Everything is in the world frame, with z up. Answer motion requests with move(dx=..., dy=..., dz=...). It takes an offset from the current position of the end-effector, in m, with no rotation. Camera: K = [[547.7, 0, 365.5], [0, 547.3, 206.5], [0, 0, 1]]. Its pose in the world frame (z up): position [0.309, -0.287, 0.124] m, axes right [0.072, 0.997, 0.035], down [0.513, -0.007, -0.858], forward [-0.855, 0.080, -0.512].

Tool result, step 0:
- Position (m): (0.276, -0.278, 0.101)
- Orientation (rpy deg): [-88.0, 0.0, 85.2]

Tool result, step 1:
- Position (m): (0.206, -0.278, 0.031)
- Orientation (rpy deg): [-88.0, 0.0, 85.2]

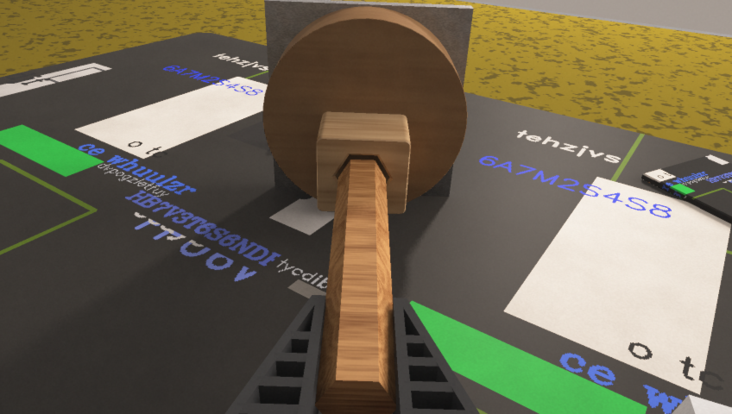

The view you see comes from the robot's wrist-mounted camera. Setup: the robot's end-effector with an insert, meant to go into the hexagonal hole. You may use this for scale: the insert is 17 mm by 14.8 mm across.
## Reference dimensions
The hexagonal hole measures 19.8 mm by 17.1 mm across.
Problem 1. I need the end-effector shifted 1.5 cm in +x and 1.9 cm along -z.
move(dx=0.015, dy=0.000, dz=-0.019)
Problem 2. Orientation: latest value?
[-88.0, 0.0, 85.2]
